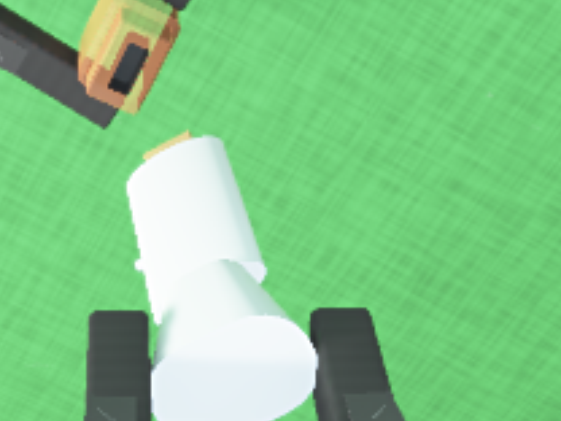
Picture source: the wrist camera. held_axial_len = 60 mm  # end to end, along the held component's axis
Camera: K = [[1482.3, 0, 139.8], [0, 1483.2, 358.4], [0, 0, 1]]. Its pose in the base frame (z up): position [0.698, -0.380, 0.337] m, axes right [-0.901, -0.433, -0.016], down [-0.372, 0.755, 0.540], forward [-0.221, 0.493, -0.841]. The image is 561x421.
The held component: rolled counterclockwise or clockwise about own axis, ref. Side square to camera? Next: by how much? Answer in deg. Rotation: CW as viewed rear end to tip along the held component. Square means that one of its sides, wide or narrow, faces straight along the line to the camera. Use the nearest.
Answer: 13.7° counterclockwise
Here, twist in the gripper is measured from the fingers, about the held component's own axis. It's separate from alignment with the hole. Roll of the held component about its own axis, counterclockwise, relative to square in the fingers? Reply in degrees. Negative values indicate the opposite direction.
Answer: 27.6
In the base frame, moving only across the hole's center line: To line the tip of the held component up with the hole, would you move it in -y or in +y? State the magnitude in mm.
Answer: 0.5 mm +y
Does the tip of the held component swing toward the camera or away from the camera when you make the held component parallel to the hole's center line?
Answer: Away
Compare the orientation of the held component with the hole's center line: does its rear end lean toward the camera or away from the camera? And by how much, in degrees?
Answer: 1.8° away
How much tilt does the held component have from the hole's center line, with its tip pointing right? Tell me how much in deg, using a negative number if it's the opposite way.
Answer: -5.5
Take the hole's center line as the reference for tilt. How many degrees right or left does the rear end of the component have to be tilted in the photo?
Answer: 5.5° left.
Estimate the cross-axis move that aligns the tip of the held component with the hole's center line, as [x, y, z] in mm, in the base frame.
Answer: [6.6, 0.5, 0.2]
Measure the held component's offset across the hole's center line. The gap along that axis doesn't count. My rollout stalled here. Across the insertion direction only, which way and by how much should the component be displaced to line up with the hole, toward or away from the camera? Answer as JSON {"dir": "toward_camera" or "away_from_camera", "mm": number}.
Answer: {"dir": "toward_camera", "mm": 2.6}
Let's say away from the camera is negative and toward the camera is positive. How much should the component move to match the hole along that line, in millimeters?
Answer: +2.6 mm
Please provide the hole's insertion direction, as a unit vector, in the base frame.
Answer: [0.02, 0.01, -1.00]
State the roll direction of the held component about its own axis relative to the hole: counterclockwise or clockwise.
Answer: Clockwise
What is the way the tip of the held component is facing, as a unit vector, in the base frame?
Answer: [0.12, 0.02, -0.99]
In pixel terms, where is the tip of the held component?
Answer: (170, 149)
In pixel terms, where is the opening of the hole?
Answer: (128, 69)
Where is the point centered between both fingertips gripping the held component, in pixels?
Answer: (228, 339)
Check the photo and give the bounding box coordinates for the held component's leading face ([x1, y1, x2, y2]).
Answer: [143, 129, 197, 168]
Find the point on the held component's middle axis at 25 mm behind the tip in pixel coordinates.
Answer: (192, 232)
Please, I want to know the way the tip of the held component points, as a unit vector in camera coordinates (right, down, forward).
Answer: [-0.10, -0.57, 0.82]
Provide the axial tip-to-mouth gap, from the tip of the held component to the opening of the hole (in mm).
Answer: 25.6
